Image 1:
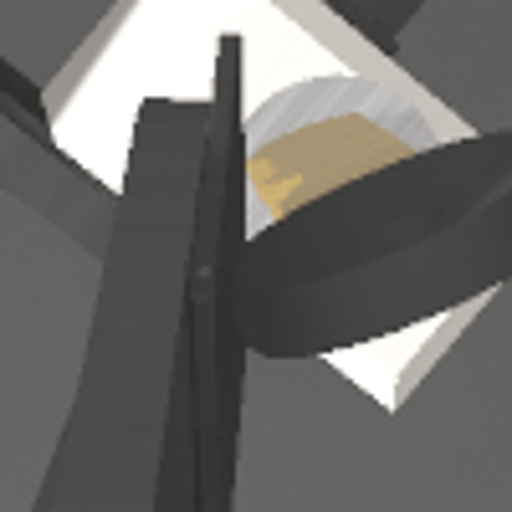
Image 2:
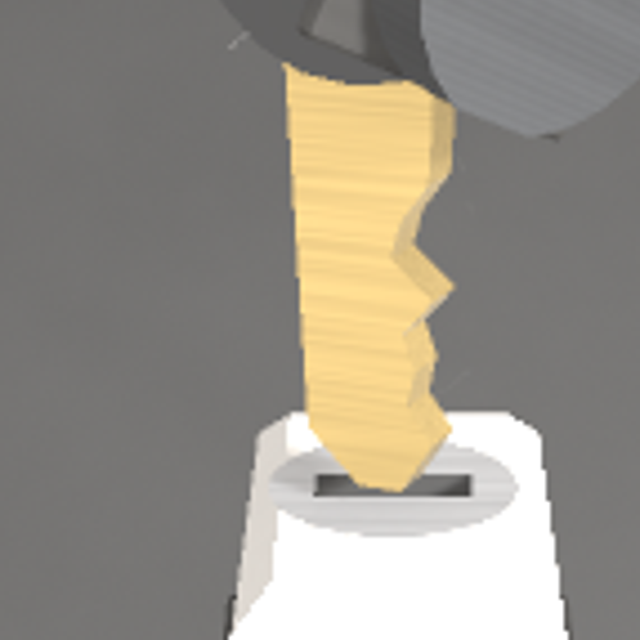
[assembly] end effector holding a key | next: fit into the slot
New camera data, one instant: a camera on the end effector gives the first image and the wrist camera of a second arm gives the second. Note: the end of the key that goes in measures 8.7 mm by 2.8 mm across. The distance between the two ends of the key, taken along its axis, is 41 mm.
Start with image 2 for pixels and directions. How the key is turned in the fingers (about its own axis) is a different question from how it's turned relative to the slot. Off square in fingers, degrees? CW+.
-24°
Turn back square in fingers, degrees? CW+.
+24°
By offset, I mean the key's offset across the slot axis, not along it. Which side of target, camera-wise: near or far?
Near.
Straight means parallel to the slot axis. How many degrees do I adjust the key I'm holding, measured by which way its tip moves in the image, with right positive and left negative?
-2°
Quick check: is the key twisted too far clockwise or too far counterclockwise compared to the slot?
clockwise
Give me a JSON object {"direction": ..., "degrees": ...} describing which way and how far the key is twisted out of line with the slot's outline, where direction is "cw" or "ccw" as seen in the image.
{"direction": "cw", "degrees": 26}
